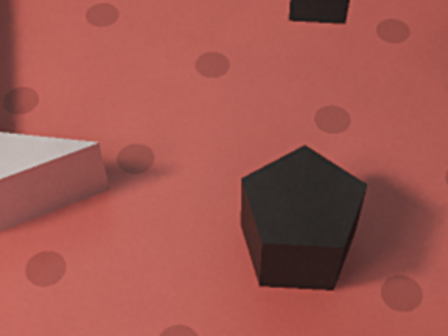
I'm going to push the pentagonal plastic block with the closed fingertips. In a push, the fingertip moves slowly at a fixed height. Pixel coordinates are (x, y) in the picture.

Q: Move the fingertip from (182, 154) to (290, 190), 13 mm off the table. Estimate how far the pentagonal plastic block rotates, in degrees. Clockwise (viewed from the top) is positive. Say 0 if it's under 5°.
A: 27

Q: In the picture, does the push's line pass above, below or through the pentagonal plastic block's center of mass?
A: Above it

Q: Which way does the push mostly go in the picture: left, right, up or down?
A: right
